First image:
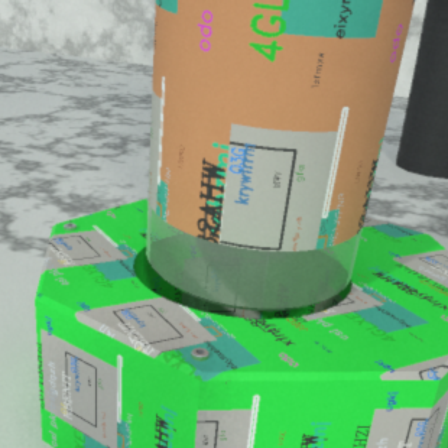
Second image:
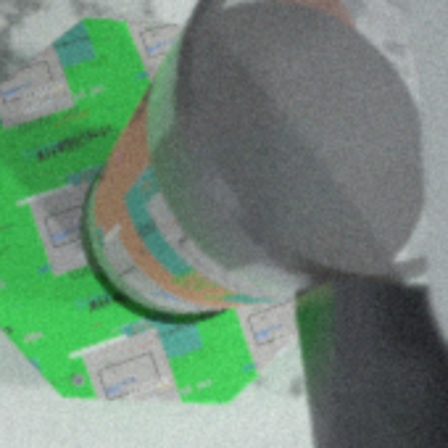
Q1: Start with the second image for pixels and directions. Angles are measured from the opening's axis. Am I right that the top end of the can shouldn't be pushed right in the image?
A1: Yes

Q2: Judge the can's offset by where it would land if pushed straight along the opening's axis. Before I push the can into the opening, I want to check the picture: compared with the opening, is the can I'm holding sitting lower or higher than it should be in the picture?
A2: higher
